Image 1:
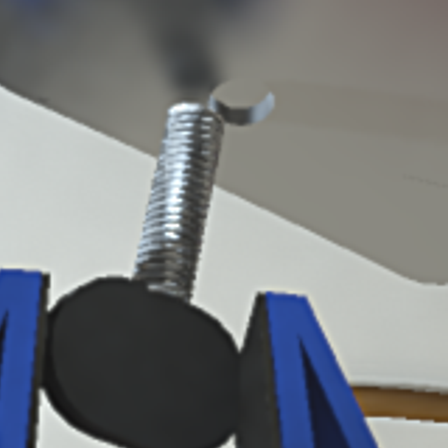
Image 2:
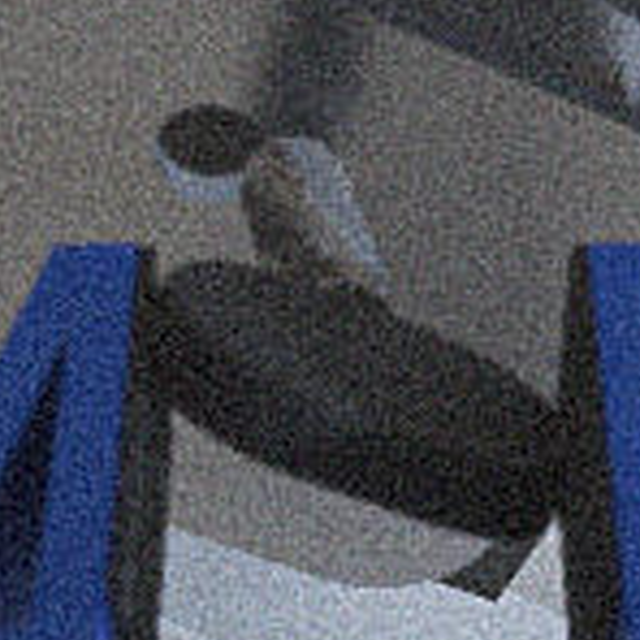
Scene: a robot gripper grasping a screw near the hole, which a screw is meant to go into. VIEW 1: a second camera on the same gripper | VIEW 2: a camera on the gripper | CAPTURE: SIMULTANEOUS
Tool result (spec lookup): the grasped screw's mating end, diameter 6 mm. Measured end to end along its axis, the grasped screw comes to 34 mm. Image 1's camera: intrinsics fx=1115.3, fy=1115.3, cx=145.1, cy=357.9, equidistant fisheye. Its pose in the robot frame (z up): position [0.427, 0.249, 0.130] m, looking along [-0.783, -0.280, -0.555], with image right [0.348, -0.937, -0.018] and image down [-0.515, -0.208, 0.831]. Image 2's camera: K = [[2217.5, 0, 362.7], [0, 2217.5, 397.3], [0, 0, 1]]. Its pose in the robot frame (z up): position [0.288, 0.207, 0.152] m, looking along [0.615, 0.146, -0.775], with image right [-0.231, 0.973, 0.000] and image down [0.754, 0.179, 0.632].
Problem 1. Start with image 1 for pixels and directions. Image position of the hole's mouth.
(241, 102)
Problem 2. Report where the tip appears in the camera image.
(196, 119)
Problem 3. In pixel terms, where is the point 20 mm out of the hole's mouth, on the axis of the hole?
(249, 253)
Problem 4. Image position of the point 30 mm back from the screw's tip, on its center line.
(138, 398)
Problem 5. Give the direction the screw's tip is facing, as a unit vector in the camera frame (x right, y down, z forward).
[0.19, -0.92, 0.35]
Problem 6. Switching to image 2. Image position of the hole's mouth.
(210, 154)
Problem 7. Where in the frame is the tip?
(291, 186)
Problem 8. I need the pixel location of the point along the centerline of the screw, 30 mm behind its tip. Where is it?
(371, 422)
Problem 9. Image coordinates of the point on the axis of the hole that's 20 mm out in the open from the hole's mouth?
(188, 374)
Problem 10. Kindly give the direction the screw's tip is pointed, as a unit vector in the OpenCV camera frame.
[-0.15, -0.43, 0.89]
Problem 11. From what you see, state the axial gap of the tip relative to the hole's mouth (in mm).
3.2 mm
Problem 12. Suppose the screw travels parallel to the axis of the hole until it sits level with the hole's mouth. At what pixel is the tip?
(292, 154)
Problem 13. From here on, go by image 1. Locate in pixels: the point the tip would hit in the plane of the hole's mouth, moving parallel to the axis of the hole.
(196, 97)
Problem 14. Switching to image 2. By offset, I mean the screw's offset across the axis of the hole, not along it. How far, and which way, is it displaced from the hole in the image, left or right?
4.7 mm right
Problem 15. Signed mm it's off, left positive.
-4.7 mm
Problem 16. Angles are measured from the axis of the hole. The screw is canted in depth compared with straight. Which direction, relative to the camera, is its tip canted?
Away from the camera
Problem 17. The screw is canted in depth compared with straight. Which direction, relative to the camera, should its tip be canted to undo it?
Toward the camera
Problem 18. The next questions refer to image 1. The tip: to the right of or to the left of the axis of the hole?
Left
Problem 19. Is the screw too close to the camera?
Yes.
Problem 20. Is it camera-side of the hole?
Yes.
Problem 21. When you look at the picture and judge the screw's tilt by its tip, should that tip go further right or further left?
The tip should go further left.
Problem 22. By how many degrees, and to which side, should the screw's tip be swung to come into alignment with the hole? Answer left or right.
11 degrees, left
